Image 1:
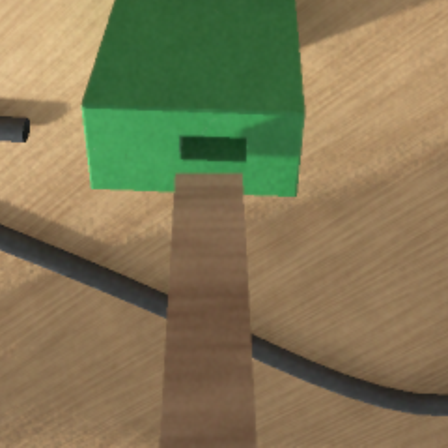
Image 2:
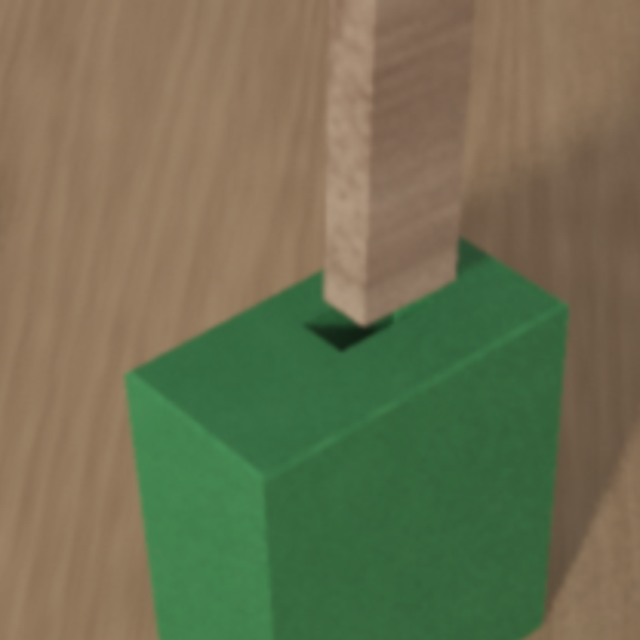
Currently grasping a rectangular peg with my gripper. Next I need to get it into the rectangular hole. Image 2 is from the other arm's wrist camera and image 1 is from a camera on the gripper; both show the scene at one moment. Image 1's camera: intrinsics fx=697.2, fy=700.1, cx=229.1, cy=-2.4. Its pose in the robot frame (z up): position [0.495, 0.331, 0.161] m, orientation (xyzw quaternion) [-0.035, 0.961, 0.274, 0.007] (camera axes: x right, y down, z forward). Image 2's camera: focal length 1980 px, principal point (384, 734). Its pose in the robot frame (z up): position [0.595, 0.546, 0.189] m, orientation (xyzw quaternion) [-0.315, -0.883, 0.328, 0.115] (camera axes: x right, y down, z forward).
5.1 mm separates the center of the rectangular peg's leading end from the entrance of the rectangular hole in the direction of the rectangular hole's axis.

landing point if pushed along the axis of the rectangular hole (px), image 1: (210, 163)
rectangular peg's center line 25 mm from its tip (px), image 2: (401, 46)
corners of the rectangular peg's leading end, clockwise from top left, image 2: (324, 299), (415, 254), (454, 279), (363, 325)
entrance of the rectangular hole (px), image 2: (368, 312)
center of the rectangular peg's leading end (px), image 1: (209, 184)
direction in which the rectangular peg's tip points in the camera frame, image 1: [-0.02, -0.53, 0.85]
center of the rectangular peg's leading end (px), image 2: (390, 289)
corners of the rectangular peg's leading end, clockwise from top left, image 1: (175, 173), (242, 172), (241, 195), (176, 196)
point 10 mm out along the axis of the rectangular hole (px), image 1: (210, 190)
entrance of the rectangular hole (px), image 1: (213, 148)
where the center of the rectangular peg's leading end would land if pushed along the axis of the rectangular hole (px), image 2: (390, 332)
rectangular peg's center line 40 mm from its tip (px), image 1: (208, 417)
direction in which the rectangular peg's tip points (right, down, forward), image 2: [-0.04, 0.68, 0.73]
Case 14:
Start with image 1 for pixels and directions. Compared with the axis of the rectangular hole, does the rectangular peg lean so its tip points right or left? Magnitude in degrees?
left, 3 degrees
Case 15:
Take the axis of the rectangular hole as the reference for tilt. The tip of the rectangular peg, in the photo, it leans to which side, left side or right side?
left
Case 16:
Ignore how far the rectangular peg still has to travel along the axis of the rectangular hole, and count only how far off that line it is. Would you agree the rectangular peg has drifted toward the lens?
No
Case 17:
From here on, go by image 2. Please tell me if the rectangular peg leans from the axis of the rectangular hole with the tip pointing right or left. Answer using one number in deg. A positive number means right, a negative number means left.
-2
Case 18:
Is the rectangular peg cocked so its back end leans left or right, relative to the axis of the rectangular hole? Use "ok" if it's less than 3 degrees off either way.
ok
